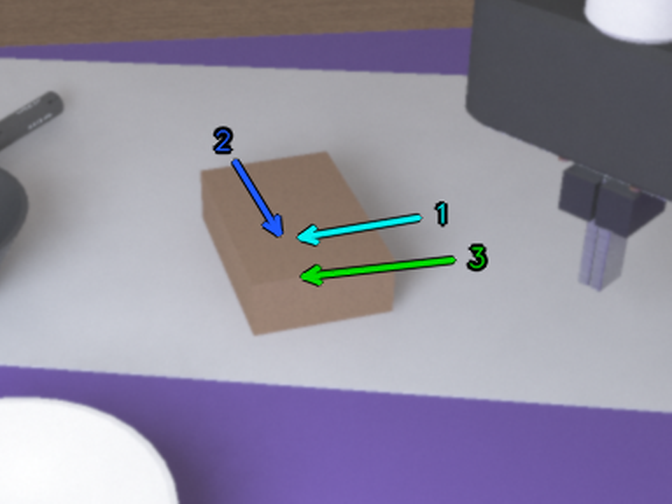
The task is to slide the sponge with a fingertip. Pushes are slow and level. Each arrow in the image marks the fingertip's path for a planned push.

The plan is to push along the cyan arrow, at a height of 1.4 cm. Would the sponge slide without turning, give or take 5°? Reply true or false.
true
